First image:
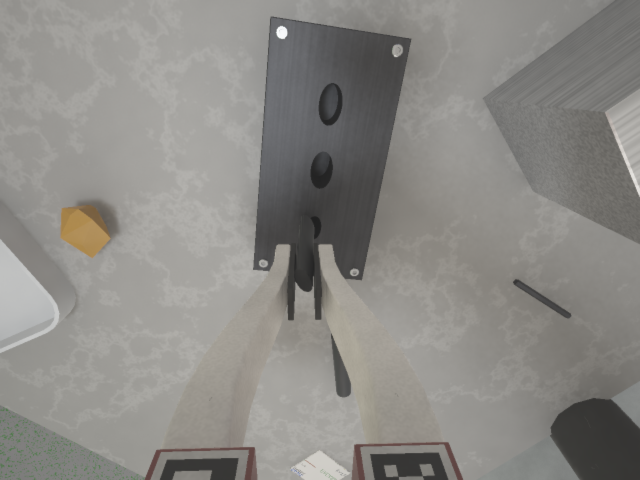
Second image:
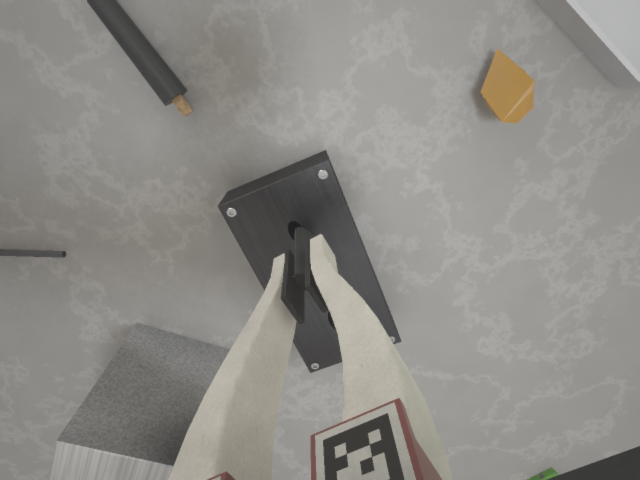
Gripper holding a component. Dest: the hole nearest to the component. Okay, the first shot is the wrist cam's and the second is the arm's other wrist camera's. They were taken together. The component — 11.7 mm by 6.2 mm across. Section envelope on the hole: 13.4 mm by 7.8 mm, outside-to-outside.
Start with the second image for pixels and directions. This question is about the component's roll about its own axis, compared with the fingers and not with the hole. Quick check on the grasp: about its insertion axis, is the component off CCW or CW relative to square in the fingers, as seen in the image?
CCW
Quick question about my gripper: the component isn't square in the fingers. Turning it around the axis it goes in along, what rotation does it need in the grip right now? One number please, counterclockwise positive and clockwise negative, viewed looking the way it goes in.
-23°
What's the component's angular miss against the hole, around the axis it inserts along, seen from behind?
30 degrees counterclockwise
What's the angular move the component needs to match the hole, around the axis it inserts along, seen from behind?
30 degrees clockwise
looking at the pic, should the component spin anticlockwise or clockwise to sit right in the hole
clockwise
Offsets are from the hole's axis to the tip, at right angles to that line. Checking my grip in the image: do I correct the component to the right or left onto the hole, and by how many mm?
Left, 4.3 mm
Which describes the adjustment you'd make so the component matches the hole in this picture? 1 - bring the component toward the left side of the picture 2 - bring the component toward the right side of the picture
1
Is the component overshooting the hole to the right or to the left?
right
